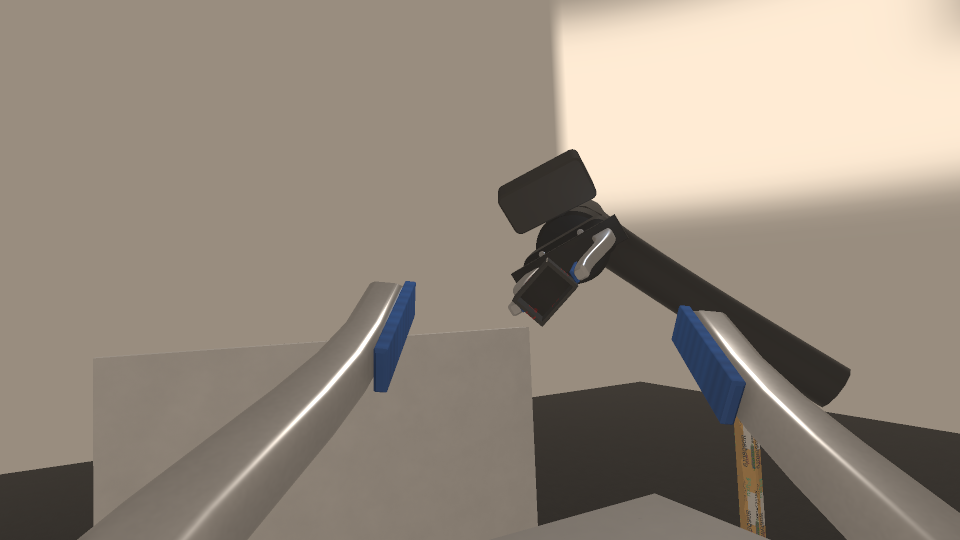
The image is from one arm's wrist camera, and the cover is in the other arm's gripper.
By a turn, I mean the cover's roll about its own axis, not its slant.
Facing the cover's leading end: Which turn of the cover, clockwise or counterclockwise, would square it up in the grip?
clockwise
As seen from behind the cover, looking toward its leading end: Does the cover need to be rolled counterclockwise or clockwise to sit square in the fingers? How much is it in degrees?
counterclockwise, 19 deg
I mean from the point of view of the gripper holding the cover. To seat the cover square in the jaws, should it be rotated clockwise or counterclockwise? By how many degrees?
counterclockwise, 19 deg
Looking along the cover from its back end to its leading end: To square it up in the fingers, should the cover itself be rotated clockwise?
no
